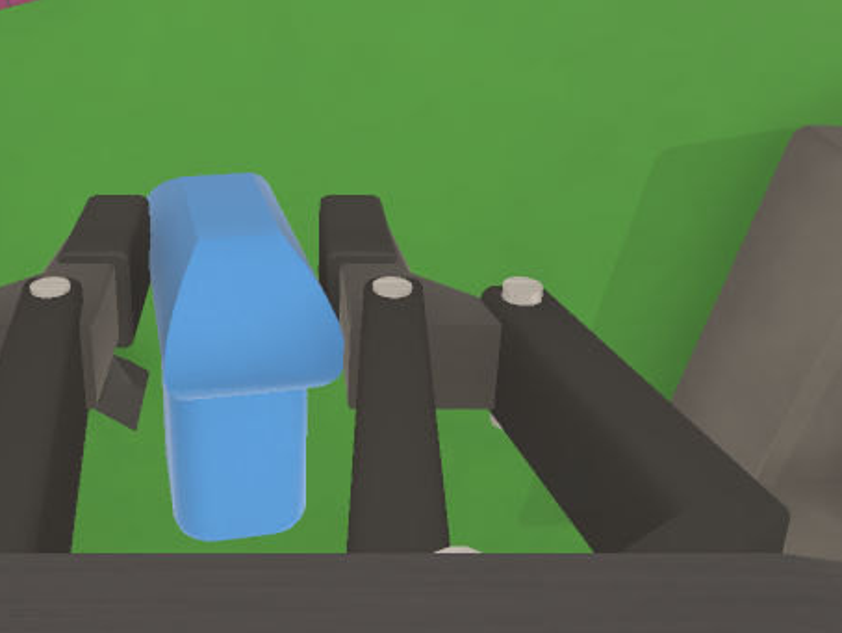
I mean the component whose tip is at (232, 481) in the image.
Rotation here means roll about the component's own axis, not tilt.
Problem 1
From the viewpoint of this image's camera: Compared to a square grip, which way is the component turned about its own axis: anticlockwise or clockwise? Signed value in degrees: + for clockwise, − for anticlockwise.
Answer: -10
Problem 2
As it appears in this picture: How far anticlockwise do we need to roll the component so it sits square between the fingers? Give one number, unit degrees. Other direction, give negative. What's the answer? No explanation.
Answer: -10
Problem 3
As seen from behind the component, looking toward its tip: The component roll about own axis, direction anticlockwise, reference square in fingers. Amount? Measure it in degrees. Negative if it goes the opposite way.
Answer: 10
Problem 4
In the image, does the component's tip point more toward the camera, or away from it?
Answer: Away
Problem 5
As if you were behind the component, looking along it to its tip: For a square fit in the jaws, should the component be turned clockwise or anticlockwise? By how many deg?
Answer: 10 degrees clockwise
